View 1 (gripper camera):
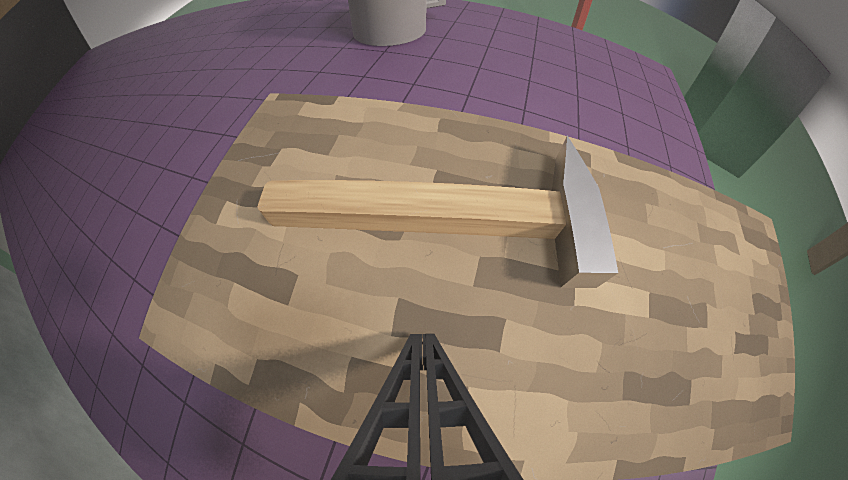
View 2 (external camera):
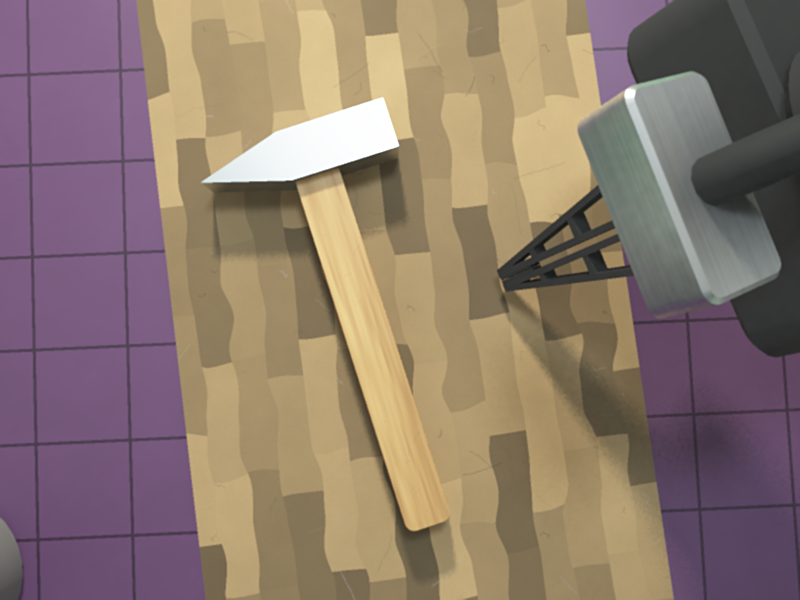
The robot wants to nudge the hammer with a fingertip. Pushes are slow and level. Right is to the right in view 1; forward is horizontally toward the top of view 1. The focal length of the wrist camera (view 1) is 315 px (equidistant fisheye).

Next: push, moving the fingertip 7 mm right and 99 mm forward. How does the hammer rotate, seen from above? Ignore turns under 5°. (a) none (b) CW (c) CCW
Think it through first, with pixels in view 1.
The push goes from (422, 340) to (434, 170).
In view 1, it goes mostly up.
The center of mass is at (561, 217). Projected to the push's height, it's at (559, 221).
The push's line passes left of the center of mass.
Pushing up, left of the center of mass, turns it clockwise.
Answer: b

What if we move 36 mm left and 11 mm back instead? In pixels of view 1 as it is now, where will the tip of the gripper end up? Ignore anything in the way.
(346, 361)
